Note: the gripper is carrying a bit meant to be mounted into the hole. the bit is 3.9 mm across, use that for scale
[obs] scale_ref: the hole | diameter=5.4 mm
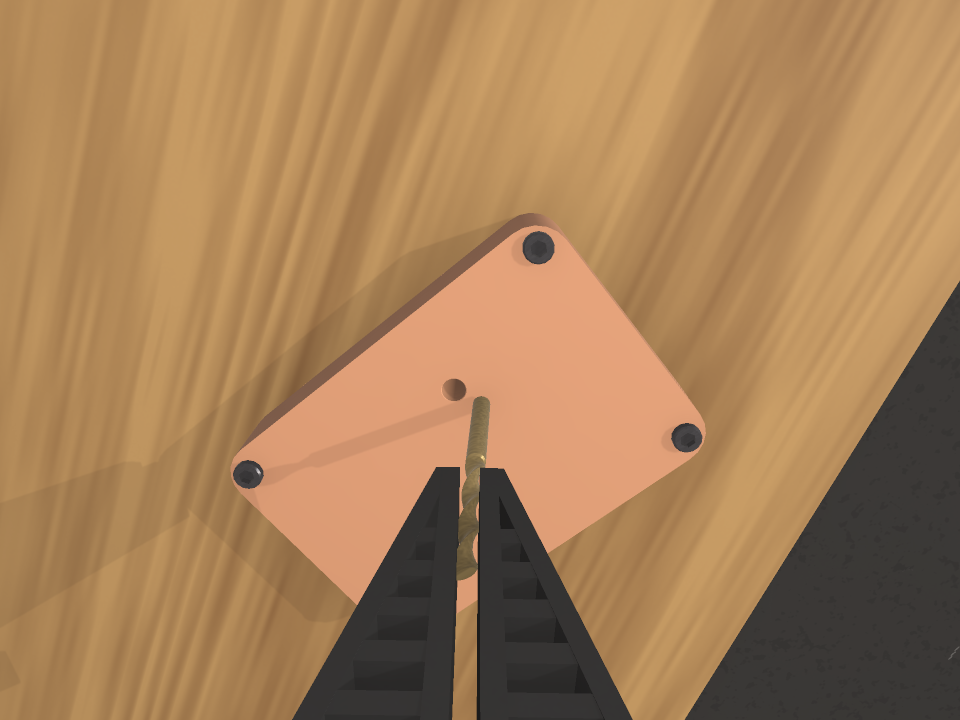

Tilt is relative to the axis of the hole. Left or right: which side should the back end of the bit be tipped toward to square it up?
Right
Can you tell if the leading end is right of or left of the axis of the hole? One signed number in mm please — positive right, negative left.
6.4
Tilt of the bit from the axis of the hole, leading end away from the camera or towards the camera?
Towards
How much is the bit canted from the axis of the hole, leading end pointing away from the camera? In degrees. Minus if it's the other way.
-3
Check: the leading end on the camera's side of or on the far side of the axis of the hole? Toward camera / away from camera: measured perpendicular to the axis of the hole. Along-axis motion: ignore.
Far side
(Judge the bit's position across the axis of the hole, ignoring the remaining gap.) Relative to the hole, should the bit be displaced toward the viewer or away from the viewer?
Toward the viewer
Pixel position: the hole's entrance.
(453,390)
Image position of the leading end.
(481,403)
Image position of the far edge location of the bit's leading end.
(481,411)
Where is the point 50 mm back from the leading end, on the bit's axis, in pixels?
(467,542)
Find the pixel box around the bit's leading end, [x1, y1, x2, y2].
[473, 395, 490, 411]
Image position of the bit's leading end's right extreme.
(490,404)
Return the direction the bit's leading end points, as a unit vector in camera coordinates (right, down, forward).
[0.04, -0.37, 0.93]
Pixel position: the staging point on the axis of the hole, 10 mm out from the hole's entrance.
(451,408)
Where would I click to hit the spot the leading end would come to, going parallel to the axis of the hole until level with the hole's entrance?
(481,401)
